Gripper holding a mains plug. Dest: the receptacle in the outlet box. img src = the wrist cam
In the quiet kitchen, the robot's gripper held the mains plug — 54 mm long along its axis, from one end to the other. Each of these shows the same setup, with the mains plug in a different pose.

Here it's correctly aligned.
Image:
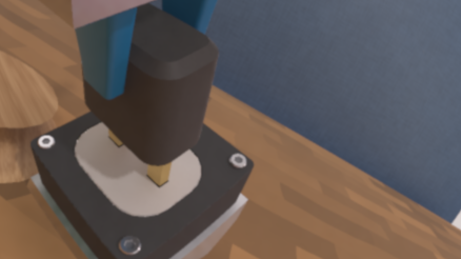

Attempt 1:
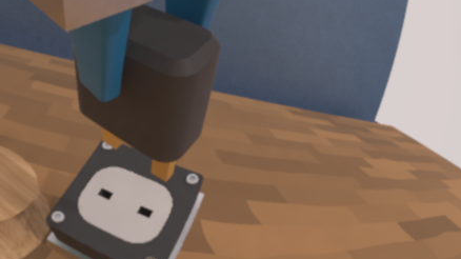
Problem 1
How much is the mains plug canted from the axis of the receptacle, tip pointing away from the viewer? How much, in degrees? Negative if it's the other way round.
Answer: -5
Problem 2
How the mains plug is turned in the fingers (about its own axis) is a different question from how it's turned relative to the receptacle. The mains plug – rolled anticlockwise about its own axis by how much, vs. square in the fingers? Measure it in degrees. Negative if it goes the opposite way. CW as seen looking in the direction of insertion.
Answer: 12
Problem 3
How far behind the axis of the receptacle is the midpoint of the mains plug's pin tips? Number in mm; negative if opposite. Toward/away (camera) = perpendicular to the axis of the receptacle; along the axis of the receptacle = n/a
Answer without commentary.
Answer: -6.8
